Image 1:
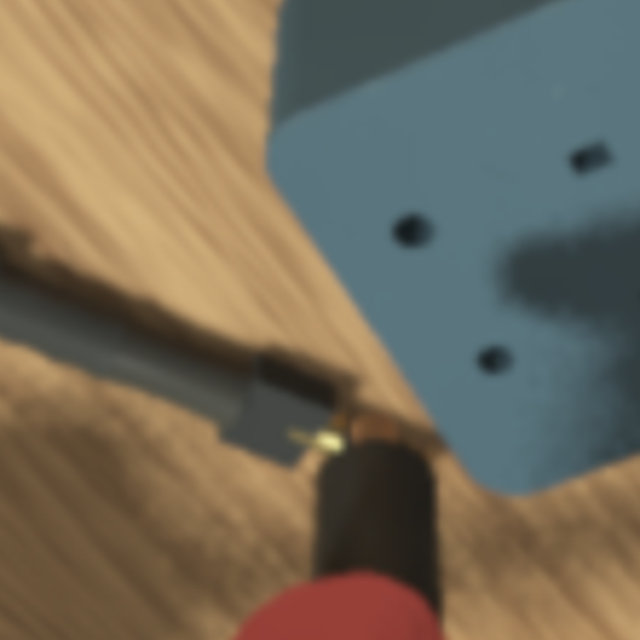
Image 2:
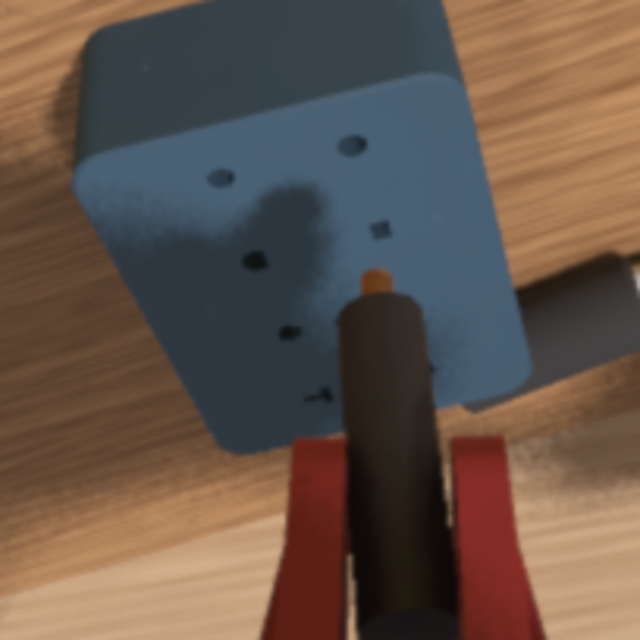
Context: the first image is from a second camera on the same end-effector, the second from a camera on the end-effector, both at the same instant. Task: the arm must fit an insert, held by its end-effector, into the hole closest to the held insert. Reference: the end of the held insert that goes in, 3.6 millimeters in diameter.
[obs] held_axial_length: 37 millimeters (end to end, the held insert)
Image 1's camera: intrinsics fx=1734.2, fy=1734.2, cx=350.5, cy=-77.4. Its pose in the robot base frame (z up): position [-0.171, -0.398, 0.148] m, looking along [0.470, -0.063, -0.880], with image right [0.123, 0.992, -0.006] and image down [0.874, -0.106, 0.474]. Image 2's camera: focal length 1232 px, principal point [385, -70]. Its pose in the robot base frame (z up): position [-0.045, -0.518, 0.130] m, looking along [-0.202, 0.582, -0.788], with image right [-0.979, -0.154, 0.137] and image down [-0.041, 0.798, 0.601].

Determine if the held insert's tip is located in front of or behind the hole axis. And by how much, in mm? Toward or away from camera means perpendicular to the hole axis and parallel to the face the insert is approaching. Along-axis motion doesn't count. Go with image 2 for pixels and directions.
3.7 mm in front

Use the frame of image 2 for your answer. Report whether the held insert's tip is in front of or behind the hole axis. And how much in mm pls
3.7 mm in front

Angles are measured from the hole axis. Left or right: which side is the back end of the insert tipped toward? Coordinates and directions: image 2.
Left

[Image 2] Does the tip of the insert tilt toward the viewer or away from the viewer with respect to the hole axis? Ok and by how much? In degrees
1 degree away
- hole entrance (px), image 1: [413, 231]
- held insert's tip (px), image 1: [374, 427]
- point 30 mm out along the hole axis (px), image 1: [424, 487]
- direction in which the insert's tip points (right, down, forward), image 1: [0.00, -0.52, 0.85]
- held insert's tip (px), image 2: [376, 278]
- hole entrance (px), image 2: [352, 146]
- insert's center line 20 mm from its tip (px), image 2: [392, 449]
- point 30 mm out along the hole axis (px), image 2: [385, 354]
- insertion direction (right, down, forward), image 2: [-0.14, -0.60, 0.79]
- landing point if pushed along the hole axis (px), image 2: [351, 125]
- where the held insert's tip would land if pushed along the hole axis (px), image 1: [373, 240]

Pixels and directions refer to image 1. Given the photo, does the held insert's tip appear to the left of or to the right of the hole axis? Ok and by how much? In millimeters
3.6 mm left

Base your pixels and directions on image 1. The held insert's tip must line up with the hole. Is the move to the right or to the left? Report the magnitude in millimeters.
3.6 mm right
